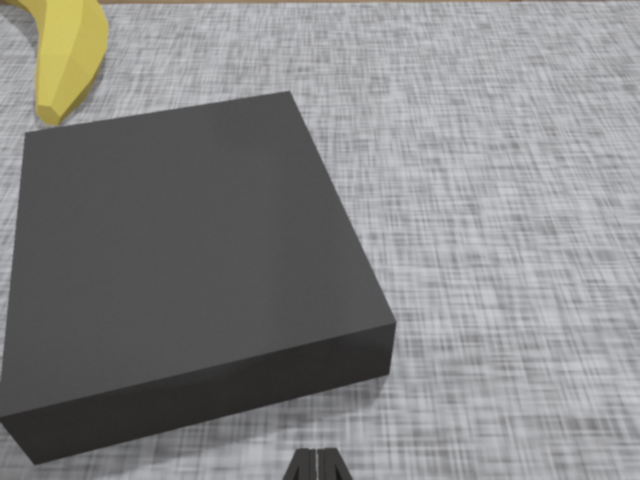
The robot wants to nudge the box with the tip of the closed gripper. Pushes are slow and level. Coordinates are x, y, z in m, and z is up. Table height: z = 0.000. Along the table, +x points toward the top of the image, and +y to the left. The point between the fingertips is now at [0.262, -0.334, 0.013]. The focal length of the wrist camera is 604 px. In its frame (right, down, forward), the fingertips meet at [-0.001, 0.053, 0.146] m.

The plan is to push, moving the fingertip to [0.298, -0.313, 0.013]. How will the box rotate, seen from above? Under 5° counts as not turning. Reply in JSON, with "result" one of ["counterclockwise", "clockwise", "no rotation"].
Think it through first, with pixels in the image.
The push goes from [316, 458] to [244, 333].
In the image, it goes mostly up.
The center of mass is at [187, 240].
The push's line passes through the center of mass.
Pushing up, through the center of mass, slides it with almost no turn.
Answer: {"result": "no rotation"}

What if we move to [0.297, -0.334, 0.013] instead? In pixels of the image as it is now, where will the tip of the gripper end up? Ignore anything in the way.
[317, 337]
